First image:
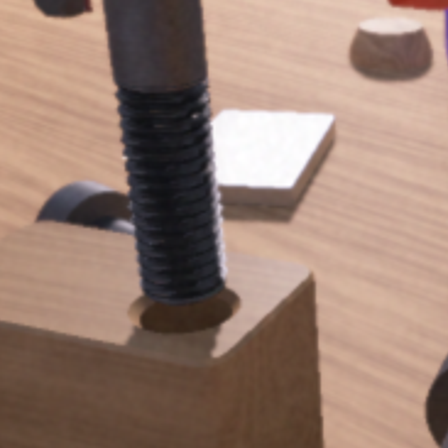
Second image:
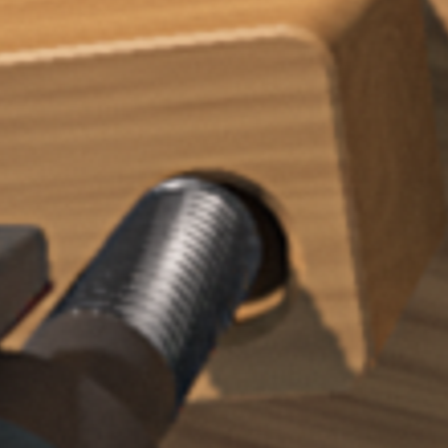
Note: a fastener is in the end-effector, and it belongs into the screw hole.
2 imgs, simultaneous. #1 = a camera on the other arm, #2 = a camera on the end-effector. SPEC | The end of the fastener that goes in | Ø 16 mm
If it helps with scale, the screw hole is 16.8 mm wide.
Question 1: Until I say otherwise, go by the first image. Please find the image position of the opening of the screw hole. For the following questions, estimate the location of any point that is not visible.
(185, 306)

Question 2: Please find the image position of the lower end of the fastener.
(184, 285)

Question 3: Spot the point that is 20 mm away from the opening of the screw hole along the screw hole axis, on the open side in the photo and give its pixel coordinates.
(173, 206)

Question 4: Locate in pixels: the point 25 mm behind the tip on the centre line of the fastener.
(170, 160)

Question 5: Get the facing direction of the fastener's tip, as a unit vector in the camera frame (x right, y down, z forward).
[-0.04, 0.86, 0.50]

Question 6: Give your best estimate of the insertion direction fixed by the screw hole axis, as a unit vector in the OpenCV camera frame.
[-0.02, 0.89, 0.46]

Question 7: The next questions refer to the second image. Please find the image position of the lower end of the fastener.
(192, 246)

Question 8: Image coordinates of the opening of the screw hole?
(214, 258)

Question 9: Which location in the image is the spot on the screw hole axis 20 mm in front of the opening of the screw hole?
(164, 317)

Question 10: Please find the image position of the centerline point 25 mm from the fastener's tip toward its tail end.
(135, 329)

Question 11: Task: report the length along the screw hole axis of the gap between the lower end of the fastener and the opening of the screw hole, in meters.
0.003

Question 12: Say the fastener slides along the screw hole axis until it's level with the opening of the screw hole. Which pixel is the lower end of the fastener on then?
(199, 238)

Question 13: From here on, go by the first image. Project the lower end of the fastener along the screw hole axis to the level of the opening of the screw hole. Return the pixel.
(186, 300)

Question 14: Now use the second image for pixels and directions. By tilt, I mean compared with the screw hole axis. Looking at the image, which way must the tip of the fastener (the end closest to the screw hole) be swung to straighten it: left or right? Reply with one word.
right

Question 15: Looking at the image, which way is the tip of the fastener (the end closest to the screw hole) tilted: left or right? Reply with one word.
left

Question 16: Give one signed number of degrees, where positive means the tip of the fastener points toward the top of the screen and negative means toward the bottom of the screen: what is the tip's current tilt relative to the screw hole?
2.1

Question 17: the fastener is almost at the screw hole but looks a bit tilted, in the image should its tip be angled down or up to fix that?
its tip should be angled down.

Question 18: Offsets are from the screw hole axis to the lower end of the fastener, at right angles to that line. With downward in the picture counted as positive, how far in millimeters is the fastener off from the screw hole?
-2 mm

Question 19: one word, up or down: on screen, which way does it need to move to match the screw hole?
down
